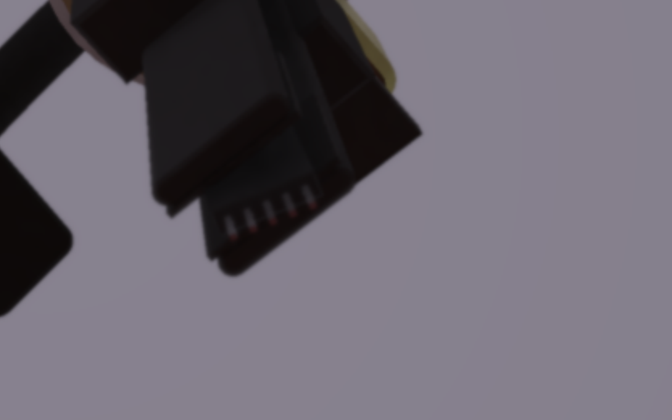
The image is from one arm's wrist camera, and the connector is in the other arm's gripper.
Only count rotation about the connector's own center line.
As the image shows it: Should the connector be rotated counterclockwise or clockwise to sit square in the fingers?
Counterclockwise

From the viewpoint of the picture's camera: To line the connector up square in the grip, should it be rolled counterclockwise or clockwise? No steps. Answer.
Counterclockwise

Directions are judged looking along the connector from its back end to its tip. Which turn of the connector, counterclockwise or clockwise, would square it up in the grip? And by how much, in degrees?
19 degrees clockwise
